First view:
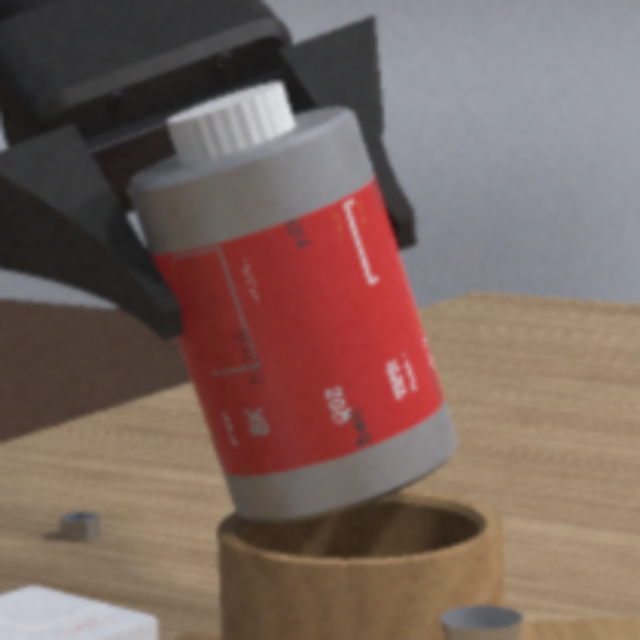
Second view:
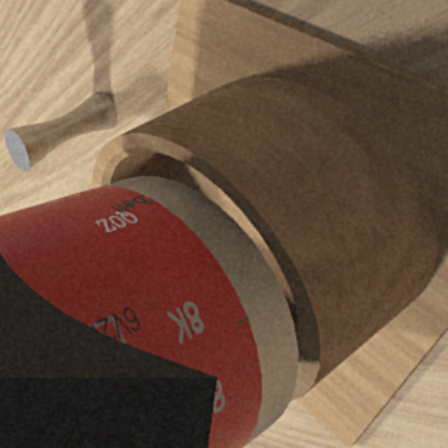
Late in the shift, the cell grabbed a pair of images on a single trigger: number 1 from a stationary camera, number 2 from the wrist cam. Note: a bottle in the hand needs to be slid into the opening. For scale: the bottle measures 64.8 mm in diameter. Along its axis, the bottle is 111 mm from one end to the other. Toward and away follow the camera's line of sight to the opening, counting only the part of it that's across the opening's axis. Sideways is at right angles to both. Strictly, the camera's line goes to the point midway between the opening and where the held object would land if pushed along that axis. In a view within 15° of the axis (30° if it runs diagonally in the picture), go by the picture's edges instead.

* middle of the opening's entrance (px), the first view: (358, 524)
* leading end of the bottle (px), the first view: (347, 481)
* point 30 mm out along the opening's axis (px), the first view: (355, 419)
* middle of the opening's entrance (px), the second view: (181, 262)
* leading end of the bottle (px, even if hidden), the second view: (175, 297)
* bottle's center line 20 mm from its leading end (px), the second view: (119, 324)
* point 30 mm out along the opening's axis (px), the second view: (96, 316)
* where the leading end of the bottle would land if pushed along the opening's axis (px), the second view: (204, 277)
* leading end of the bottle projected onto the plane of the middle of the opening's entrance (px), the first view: (348, 517)
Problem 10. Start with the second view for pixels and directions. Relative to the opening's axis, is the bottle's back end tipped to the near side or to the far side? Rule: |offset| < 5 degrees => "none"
near side
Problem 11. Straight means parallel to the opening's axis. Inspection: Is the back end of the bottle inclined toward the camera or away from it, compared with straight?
The back end is inclined 14.7° toward the camera.
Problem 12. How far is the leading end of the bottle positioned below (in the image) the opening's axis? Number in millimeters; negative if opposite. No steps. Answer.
+6.2
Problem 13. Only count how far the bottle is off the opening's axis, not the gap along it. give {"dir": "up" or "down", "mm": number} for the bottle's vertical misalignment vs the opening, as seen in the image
{"dir": "down", "mm": 6.2}
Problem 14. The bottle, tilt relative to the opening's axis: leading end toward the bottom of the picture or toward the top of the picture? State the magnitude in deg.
down, 5.4 degrees
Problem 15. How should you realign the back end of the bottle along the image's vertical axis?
Tilt it down
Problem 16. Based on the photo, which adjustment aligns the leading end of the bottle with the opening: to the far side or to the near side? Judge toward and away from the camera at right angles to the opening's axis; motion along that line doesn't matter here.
far side
